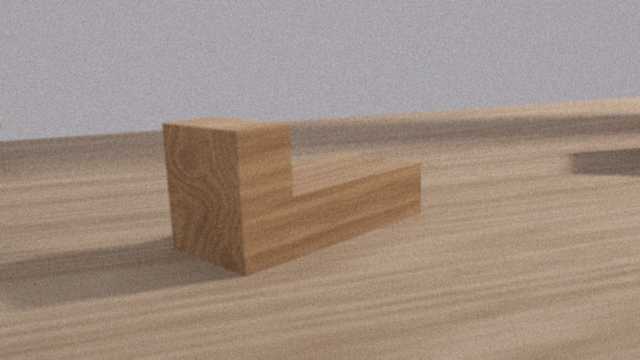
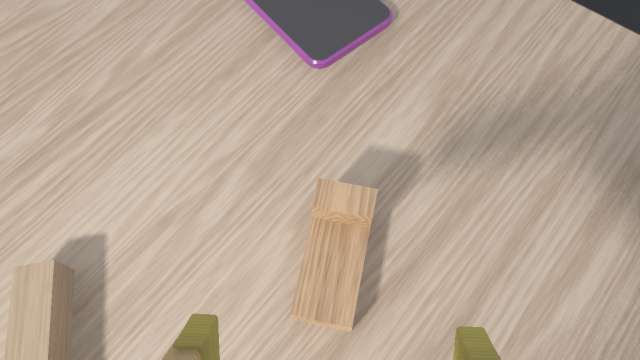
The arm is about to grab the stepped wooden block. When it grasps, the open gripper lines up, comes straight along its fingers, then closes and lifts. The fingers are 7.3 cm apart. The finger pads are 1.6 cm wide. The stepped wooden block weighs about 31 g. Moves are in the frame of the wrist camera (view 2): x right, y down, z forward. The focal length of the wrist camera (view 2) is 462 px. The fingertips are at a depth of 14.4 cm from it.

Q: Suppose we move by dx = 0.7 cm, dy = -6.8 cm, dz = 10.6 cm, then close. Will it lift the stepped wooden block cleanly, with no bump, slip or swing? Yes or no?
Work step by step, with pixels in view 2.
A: Open fingertips: (274, 148) and (409, 153)
Their height above the table: 4.6 cm
Way in: clear.
Between the pads: nothing. They close 0.8 cm to the side of it.
Answer: No
